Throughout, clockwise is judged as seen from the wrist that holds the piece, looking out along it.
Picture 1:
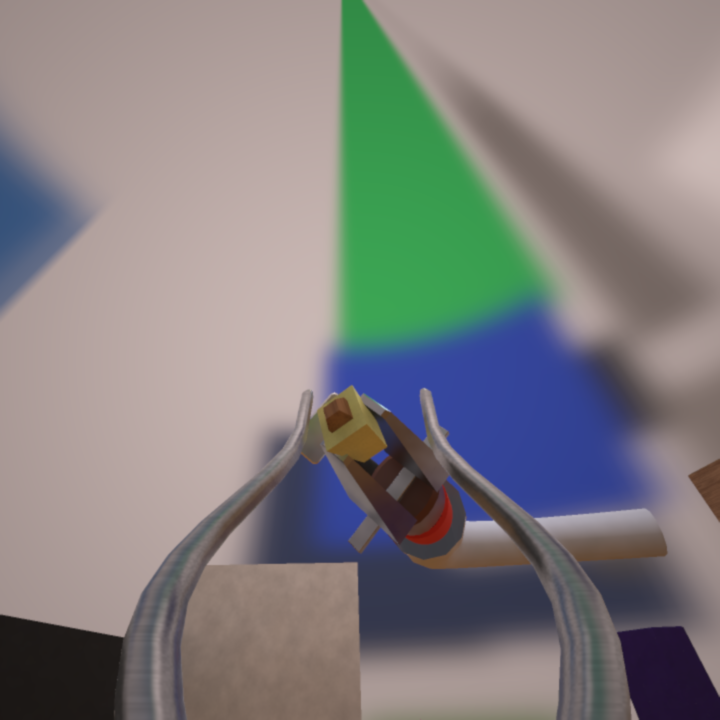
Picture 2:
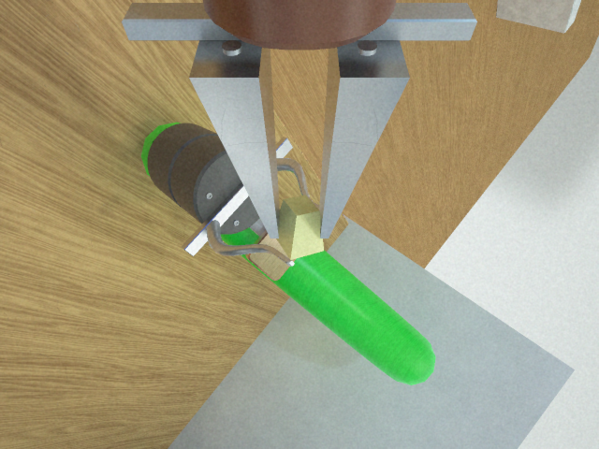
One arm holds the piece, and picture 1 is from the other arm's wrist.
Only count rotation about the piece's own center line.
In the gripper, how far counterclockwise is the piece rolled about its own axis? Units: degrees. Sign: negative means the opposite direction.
27

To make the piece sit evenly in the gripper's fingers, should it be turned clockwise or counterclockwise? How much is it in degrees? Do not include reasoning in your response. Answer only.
clockwise, 27°
